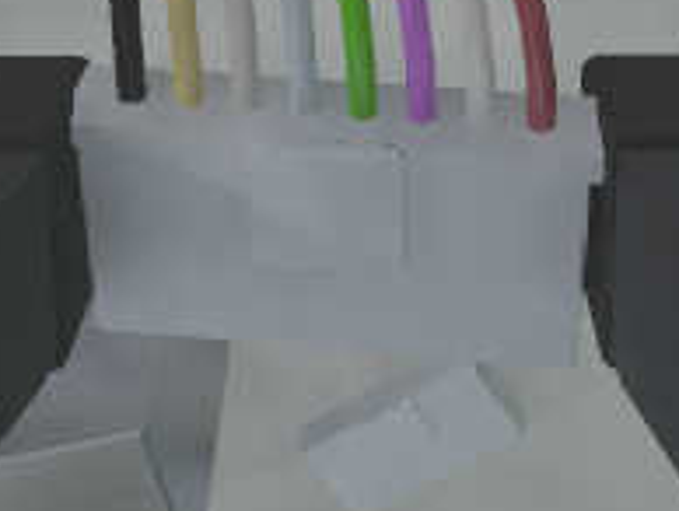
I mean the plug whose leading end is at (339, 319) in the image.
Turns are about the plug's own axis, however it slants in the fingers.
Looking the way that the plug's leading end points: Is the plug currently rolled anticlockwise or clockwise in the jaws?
clockwise
